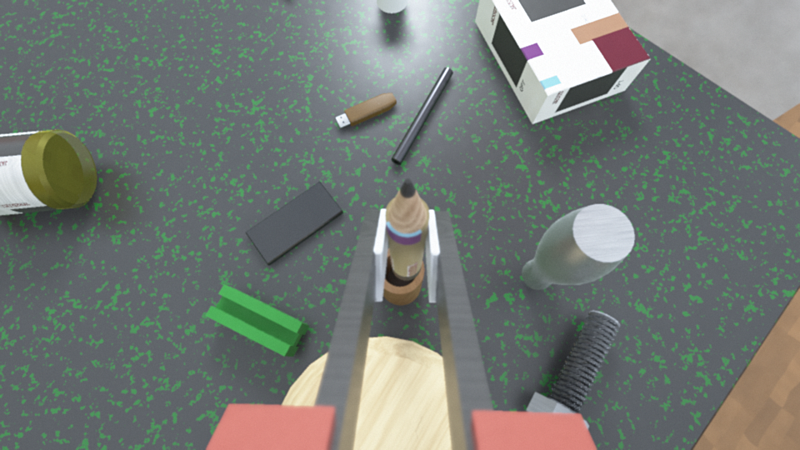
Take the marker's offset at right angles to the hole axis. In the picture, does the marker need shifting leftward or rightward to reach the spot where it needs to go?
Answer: It needs shifting leftward.
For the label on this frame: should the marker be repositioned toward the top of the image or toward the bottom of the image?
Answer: Top
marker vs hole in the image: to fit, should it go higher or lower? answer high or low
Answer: high
